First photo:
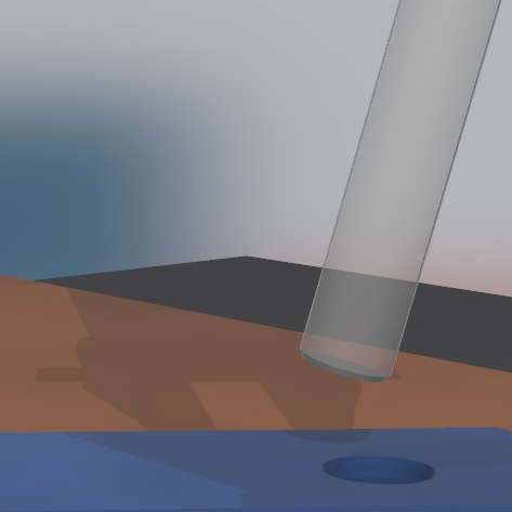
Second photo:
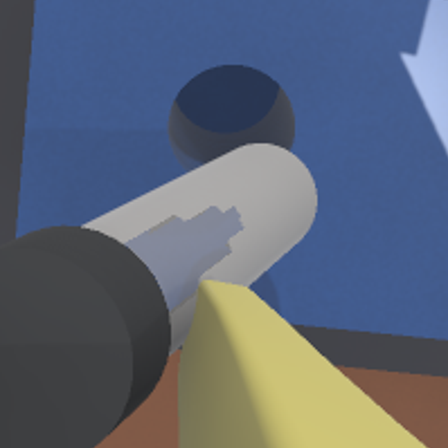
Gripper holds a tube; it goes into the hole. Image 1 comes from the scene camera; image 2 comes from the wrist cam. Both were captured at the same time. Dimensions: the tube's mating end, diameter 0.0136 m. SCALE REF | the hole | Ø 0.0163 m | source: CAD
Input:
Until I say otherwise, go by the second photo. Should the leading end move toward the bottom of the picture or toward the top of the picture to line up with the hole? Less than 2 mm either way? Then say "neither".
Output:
up

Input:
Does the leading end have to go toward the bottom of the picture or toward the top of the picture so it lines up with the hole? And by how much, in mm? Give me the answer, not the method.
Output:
up, 6 mm

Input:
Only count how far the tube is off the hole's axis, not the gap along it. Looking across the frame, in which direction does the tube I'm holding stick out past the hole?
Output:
To the right.

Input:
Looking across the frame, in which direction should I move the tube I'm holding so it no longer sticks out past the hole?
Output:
To the left.

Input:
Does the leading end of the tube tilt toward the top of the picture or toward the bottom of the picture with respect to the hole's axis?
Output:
down

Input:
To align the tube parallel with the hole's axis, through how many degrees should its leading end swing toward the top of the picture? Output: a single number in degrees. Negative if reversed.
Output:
5

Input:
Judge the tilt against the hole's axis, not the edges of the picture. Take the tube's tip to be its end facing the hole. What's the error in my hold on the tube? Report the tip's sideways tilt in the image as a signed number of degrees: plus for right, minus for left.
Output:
14°
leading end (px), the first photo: (343, 367)
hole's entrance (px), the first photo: (378, 469)
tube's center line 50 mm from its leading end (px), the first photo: (441, 31)
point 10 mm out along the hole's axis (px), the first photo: (380, 400)
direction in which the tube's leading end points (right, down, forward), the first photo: [-0.25, 0.96, 0.14]
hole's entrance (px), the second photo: (231, 127)
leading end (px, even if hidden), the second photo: (262, 198)
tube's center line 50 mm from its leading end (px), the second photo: (157, 269)
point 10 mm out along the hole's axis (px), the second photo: (233, 142)
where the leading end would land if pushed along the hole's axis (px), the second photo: (258, 174)
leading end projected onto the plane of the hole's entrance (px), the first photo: (341, 460)
